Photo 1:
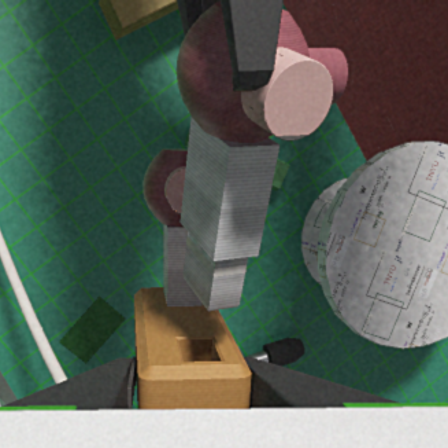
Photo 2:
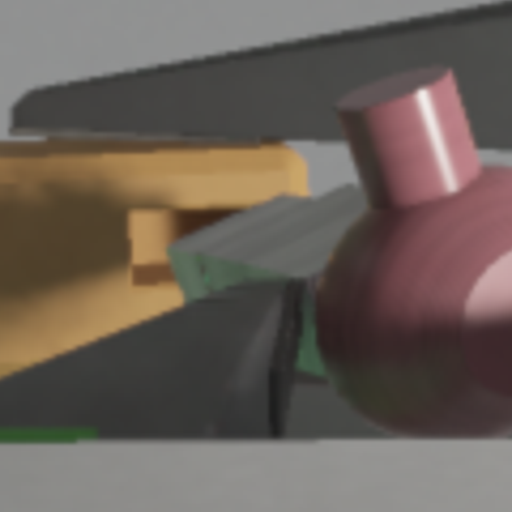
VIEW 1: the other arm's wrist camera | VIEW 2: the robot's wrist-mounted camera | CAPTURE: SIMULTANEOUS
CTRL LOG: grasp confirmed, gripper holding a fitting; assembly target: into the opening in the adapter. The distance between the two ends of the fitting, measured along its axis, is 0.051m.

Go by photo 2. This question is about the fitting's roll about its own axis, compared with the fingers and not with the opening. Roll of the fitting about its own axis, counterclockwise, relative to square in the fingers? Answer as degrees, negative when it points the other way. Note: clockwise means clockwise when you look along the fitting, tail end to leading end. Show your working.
Across its leading end, its midline runs from x=222, y=220 to x=243, y=280
Square in the fingers, that would run from x=232, y=217 to x=233, y=283
So it's rolled about 20° counterclockwise
So: 20
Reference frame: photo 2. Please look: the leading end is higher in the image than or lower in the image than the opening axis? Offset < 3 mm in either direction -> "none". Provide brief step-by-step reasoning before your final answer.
Leading end at x=232, y=250, opening at x=202, y=246
Gap along the axis ≈ 12.5 mm
Pushed straight in, it lands at x=216, y=228
Its miss has a component of 17.3 px up in the image
Scale that way ≈ 9.77 px/mm
Offset = 17.3 / 9.77 = 1.8 mm
So: none
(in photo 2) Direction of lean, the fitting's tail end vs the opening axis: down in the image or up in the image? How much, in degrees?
4 degrees up
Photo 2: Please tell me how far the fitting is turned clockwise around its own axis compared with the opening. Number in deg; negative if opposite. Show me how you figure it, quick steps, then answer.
Across its leading end, its midline runs from x=222, y=220 to x=243, y=280
Matched to the opening, that would run from x=231, y=218 to x=234, y=283
So it's rolled about 18° counterclockwise
So: -18
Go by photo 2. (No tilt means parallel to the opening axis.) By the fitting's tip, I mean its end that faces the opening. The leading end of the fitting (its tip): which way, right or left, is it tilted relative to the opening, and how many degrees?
Left, 18°
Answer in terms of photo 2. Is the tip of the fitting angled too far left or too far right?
Too far left
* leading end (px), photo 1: x=209, y=292
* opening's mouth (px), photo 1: x=198, y=348
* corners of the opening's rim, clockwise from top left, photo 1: x=177, y=337, x=212, y=336, x=222, y=360, x=183, y=361
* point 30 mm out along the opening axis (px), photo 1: x=201, y=202
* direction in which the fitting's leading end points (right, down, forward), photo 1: [-0.09, 0.81, 0.58]
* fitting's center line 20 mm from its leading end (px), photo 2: x=332, y=273
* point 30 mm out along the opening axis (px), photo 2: x=242, y=309
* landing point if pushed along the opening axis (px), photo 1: x=208, y=350
